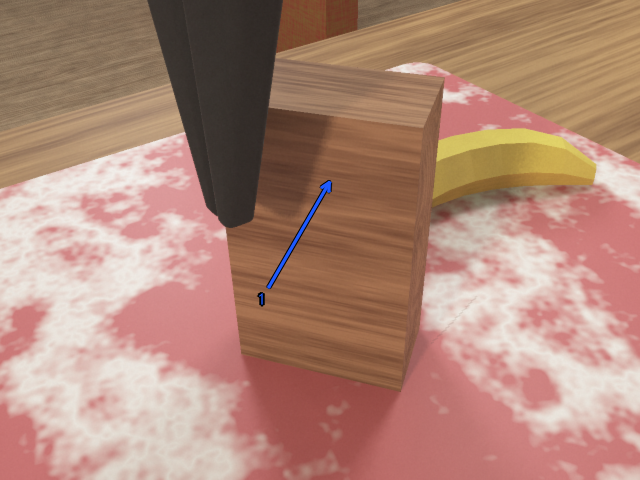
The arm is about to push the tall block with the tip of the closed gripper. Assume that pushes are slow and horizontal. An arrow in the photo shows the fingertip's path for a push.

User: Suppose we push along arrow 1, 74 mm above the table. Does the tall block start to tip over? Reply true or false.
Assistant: true
